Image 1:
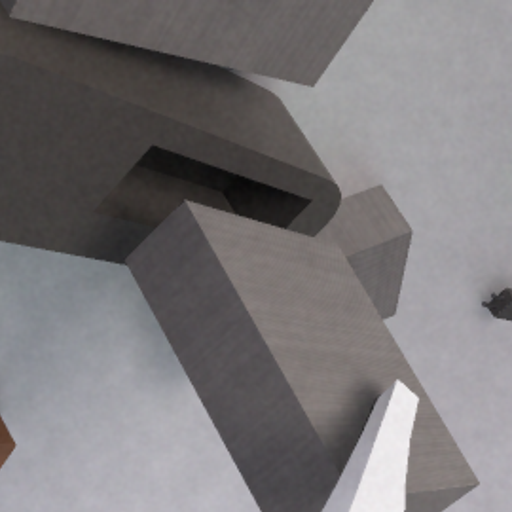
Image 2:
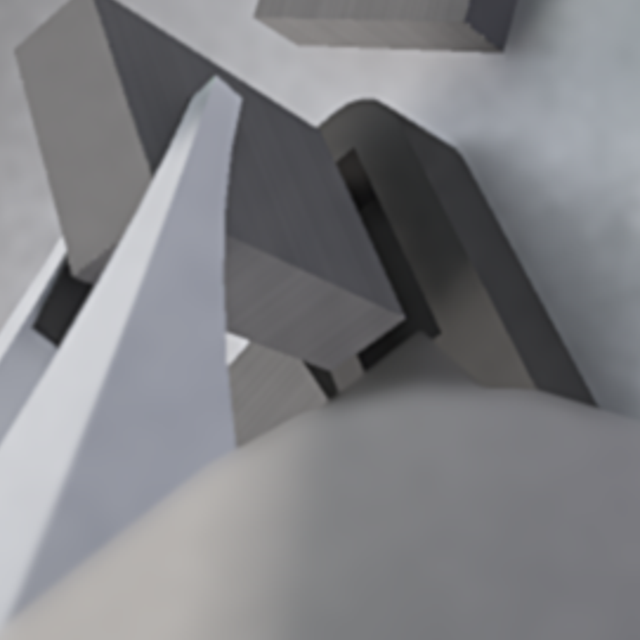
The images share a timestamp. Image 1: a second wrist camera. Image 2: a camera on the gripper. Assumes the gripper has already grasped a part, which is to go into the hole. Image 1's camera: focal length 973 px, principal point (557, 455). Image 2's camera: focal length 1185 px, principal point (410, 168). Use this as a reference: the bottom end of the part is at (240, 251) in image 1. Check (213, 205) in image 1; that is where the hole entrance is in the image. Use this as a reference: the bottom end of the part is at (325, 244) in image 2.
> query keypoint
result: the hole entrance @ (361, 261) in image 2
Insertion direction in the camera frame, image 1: [-0.55, -0.81, 0.20]
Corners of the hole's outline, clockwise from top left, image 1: (152, 144), (313, 200), (260, 253), (92, 212)
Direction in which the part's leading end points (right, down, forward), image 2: [0.52, 0.34, 0.78]
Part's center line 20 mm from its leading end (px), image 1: (289, 335)

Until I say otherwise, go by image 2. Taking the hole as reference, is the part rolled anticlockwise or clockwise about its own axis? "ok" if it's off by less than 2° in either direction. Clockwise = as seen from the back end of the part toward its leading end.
ok

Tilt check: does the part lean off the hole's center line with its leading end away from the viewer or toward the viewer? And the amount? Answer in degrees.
1° away

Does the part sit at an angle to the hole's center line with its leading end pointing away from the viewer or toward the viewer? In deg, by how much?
1° away

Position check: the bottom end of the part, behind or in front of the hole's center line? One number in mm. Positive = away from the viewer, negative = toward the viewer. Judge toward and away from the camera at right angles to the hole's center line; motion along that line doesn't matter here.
-0.1

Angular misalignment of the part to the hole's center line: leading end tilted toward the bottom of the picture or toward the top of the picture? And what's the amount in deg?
2° down
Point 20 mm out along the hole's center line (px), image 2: (294, 232)
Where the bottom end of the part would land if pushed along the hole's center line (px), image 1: (212, 206)
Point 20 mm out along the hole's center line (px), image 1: (263, 285)
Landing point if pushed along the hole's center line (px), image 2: (362, 260)
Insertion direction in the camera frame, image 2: [0.55, 0.31, 0.77]
